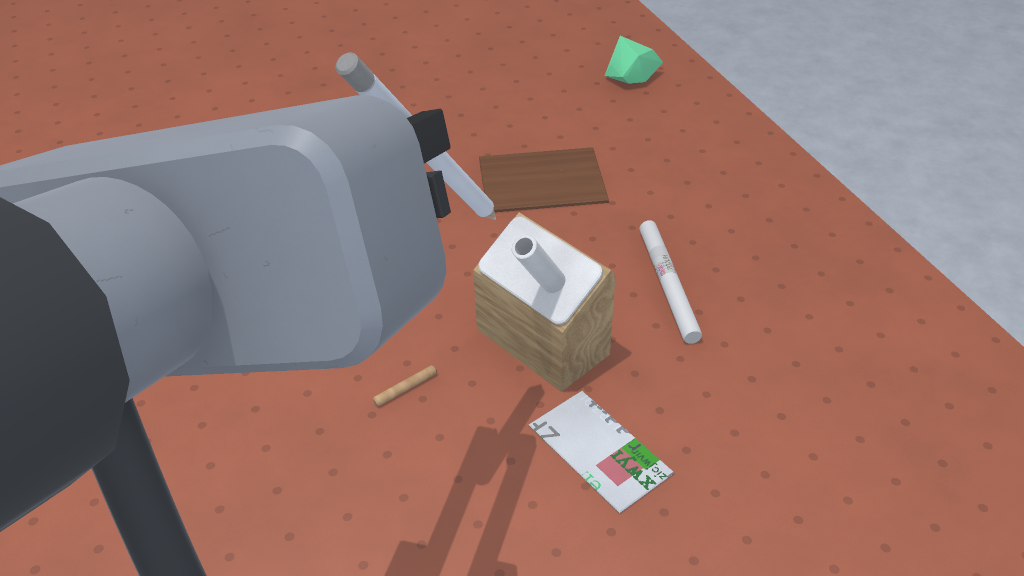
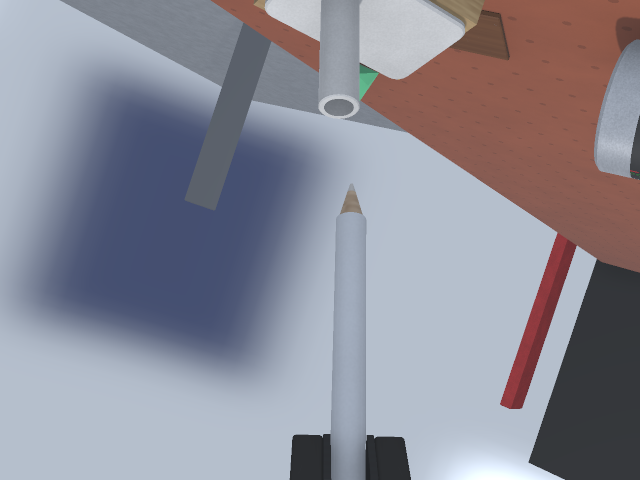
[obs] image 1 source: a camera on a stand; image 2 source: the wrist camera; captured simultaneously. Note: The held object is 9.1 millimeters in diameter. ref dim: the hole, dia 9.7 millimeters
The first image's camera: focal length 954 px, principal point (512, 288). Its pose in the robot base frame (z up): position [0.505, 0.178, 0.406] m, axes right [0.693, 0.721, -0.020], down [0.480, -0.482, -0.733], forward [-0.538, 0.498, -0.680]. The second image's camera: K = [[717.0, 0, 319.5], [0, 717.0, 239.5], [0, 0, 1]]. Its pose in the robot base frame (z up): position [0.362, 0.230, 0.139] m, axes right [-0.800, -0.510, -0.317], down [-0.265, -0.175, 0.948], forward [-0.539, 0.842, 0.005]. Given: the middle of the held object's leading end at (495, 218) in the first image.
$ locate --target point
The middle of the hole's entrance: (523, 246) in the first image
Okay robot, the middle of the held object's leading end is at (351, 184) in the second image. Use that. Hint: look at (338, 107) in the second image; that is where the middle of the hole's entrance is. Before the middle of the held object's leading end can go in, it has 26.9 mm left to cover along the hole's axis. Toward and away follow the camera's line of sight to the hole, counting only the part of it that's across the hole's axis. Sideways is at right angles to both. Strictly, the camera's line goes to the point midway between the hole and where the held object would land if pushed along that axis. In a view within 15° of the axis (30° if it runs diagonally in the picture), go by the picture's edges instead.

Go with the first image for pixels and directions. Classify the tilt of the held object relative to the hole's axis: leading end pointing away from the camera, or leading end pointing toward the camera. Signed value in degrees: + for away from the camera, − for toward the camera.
3
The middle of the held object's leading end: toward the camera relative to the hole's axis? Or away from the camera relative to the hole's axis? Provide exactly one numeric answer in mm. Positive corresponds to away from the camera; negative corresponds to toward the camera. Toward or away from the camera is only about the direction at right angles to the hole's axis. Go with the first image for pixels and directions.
4.4
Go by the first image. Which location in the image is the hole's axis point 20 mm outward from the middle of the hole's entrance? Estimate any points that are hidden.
(508, 228)
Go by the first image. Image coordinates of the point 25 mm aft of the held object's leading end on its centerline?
(474, 196)
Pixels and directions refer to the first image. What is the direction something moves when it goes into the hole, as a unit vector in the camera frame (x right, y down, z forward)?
[0.38, 0.39, 0.84]
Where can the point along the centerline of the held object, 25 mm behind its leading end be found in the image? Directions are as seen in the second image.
(350, 256)
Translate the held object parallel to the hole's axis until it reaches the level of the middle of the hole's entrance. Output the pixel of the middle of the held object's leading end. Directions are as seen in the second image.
(351, 111)
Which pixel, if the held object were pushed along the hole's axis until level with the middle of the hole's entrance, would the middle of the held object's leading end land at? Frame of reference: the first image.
(516, 243)
